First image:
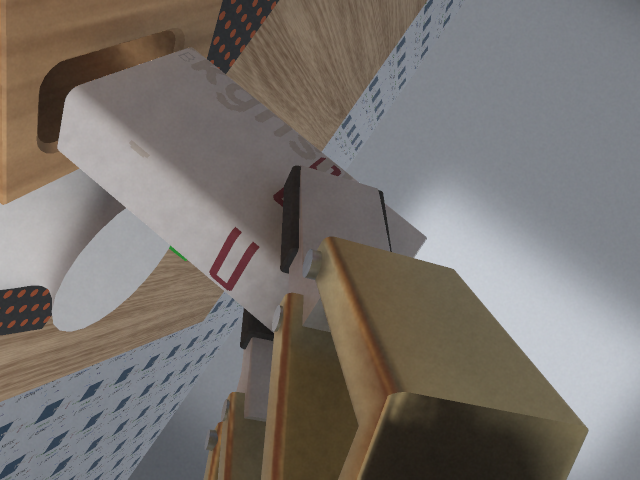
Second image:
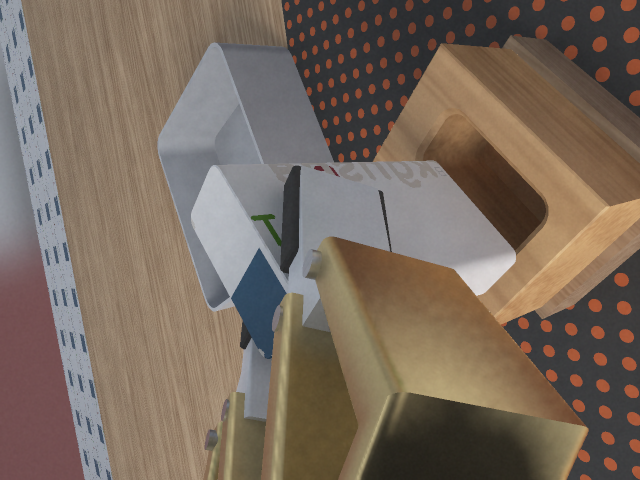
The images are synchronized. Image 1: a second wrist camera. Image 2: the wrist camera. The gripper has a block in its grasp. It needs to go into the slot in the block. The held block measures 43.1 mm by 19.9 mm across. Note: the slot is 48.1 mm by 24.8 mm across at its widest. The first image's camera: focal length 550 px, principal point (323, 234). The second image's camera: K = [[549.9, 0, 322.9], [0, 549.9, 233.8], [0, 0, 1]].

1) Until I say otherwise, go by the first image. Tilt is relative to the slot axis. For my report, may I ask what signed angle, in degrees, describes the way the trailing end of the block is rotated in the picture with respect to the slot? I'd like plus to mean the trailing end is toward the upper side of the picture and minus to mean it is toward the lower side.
-3°

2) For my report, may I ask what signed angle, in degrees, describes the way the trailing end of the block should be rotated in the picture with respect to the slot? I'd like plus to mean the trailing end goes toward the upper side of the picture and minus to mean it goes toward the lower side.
+3°

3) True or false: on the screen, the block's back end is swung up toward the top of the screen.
False

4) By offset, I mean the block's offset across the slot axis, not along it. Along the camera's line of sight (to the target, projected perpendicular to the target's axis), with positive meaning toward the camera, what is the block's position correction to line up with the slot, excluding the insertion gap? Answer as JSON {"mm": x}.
{"mm": -12.1}

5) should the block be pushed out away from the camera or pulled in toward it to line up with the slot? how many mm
pushed out away from the camera, 12.1 mm

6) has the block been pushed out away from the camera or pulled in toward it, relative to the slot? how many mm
pulled in toward the camera, 12.1 mm

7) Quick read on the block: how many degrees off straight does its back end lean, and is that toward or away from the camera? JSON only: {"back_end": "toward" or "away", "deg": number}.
{"back_end": "away", "deg": 3}

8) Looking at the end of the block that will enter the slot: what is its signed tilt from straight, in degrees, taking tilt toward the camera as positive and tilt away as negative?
3°

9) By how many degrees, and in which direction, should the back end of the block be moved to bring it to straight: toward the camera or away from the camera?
3°, toward the camera
